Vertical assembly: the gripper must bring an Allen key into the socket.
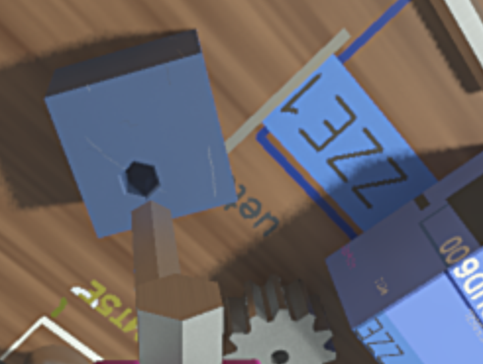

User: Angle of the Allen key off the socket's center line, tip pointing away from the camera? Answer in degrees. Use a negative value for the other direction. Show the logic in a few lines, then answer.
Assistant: If it were straight, the Allen key would be seen about 26° from end-on
It's seen about 24° from end-on
Its rear end leans 26 - 24 = 2° towards the camera, so its tip points away from the camera
Answer: 2
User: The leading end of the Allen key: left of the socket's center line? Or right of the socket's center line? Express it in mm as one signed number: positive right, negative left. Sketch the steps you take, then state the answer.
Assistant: Tip at (151, 220), socket at (139, 180)
Gap along the axis ≈ 36.8 mm
Pushed straight in, it lands at (151, 149)
Its miss has a component of 11.4 px right
Scale that way ≈ 4.31 px/mm
Offset = 11.4 / 4.31 = 2.6 mm
Answer: 2.6
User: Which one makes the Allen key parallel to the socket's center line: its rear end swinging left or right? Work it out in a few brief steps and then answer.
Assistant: Tip at (151, 220)
30 mm back along its center line: (159, 299)
If it were straight, that would be at (150, 303)
The difference has a component of 8.2 px right
At about 6.34 px/mm, that's 8.2 / 6.34 = 1.3 mm
Its rear end leans asin(1.3 / 30) = 2° that way, so its tip points left
Answer: Left
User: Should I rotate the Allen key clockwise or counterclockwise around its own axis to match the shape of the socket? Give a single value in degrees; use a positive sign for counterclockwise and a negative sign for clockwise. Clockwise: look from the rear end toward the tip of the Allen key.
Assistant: 15
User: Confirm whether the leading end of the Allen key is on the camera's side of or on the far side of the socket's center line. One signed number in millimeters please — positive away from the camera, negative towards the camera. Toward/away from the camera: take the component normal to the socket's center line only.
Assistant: -7.5
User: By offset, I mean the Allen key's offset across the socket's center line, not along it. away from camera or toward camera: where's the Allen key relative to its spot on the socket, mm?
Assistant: toward camera, 7.5 mm
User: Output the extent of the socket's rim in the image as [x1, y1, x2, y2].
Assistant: [120, 162, 157, 197]
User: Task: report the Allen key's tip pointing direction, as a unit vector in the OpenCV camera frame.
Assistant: [-0.11, -0.58, 0.81]
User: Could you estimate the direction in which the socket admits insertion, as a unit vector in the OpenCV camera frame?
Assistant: [-0.06, -0.60, 0.80]
